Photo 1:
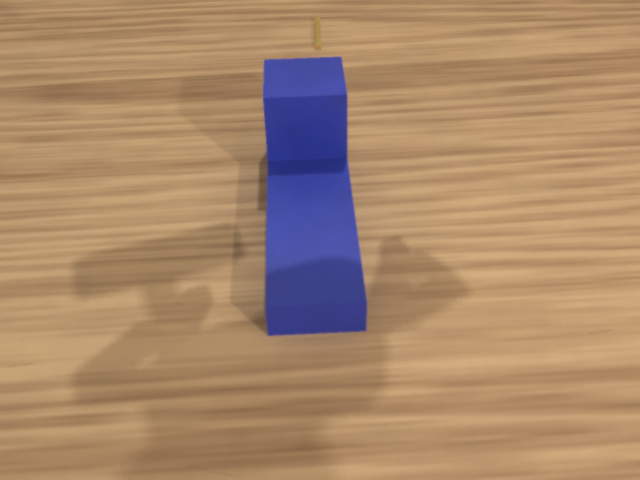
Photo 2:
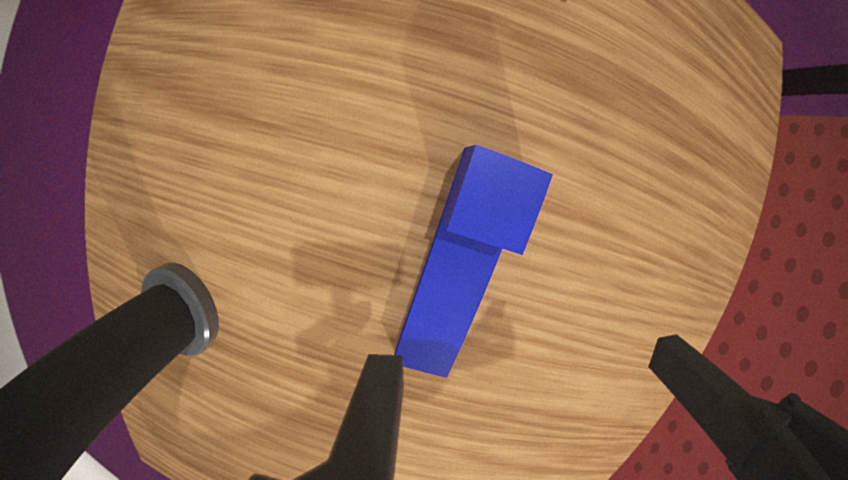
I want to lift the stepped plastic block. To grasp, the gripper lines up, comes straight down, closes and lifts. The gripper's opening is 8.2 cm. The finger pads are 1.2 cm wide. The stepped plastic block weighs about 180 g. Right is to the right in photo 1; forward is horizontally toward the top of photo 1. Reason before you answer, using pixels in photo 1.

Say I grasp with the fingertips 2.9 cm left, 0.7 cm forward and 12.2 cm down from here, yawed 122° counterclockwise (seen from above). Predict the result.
Open fingertips: [213, 133] and [330, 180]
Their height above the table: 2.3 cm
Way in: clear.
The fingers overlap it by 3.3 cm from their tips.
They only catch its edge, so the first finger pushes it aside.
Answer: A finger catches its edge, and pushes it aside.
